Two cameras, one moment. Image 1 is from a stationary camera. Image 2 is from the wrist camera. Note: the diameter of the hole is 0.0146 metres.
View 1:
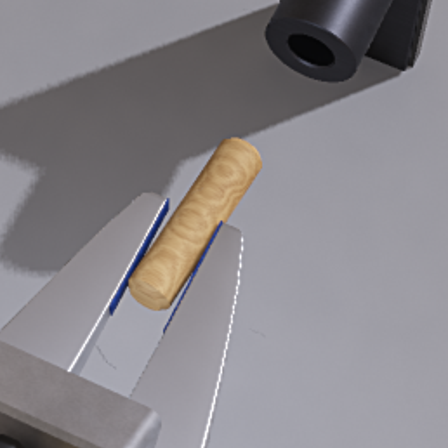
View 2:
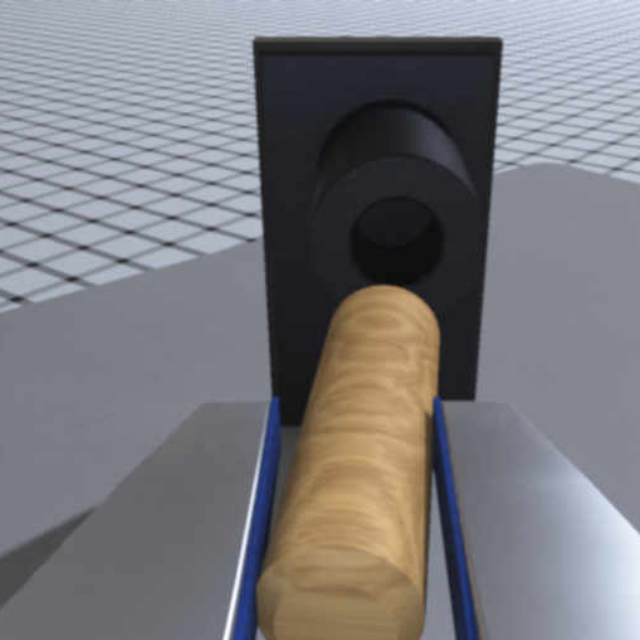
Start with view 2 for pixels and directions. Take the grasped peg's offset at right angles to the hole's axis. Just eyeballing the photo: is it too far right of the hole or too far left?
It's too far left.
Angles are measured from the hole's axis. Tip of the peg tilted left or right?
Right
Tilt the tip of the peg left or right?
Left
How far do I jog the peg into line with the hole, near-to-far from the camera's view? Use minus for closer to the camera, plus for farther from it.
+3 mm
